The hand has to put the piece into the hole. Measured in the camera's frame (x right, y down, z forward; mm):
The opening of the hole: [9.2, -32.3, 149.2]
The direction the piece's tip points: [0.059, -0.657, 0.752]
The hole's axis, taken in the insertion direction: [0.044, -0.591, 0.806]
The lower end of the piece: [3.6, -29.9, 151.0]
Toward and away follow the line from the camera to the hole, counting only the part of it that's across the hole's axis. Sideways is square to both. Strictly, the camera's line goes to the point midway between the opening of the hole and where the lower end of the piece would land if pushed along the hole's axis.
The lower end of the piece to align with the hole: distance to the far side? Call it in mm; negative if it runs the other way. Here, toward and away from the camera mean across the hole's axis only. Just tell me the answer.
-3.0

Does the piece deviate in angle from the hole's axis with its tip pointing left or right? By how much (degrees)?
right, 1°

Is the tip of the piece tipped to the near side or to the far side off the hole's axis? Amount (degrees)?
near side, 5°

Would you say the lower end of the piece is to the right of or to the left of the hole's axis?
left
